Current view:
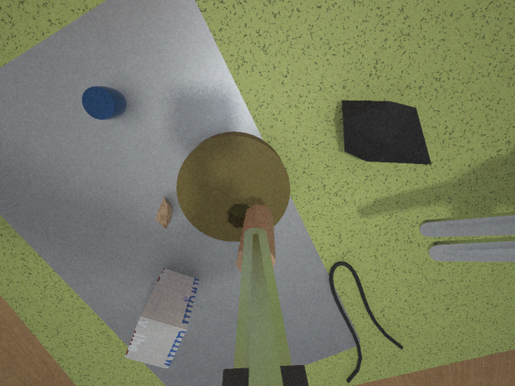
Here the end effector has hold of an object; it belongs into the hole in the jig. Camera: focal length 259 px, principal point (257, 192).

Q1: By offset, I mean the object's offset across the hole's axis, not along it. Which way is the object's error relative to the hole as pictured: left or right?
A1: Right
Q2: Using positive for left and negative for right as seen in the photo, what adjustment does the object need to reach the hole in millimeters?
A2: +15.2 mm
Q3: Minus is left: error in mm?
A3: 15.2 mm
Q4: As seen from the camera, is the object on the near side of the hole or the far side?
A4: near
